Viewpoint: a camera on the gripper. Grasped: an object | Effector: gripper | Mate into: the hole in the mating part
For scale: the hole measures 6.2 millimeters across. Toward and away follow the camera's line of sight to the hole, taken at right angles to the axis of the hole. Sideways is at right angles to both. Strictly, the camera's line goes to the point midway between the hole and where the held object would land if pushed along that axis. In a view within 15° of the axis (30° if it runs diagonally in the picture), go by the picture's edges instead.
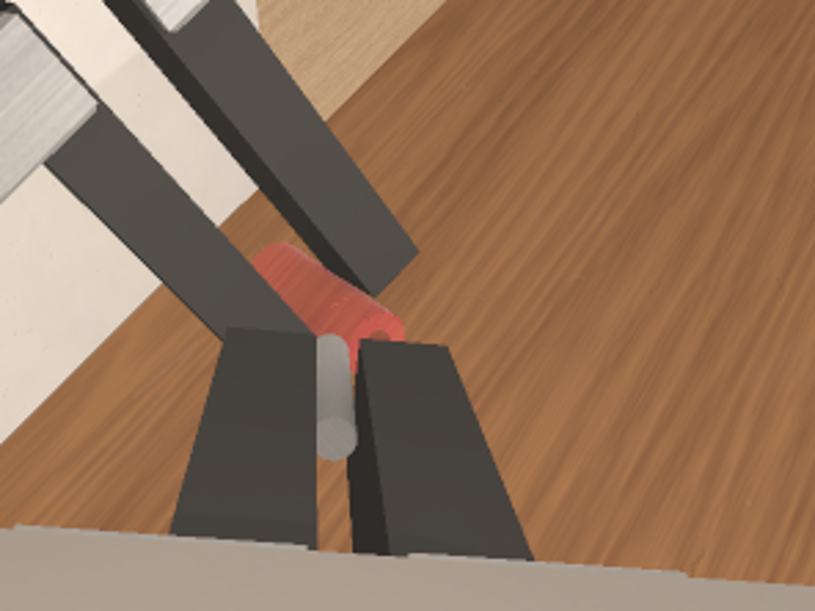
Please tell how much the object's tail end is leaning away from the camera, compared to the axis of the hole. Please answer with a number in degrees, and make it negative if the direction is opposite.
-31

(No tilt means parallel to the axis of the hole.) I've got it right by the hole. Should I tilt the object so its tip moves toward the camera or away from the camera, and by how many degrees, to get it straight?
Tip toward the camera, 31°

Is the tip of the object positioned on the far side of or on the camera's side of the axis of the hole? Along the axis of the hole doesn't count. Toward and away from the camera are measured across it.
Camera's side

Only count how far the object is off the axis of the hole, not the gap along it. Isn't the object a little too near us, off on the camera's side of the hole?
Yes

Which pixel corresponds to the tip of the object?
x=329, y=352

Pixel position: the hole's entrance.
x=376, y=345

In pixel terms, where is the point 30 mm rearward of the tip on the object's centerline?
x=333, y=426

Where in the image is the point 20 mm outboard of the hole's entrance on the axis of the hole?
x=446, y=396

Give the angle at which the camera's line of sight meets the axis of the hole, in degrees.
45°

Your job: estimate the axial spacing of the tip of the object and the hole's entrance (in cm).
1.0 cm

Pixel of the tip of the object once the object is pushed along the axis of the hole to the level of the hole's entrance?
x=296, y=325

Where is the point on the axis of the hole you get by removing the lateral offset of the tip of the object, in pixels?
x=411, y=371
